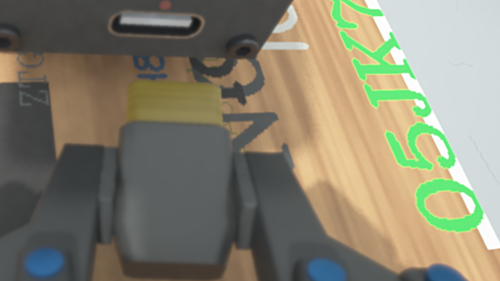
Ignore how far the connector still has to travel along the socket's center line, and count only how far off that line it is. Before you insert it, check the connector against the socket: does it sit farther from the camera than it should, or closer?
Farther

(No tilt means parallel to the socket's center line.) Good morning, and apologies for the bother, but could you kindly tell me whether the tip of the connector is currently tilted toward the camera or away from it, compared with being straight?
Away

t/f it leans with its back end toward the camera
true

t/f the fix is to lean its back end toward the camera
false

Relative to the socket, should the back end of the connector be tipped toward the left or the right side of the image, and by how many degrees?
Toward the right side, 9 degrees

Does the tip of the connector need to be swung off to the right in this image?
No.

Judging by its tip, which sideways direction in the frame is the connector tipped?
Right

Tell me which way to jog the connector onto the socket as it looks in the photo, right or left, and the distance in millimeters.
Left, 0.8 millimeters

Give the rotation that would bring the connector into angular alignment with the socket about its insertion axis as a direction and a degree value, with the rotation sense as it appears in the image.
clockwise 11 deg

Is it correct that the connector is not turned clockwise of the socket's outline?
Yes
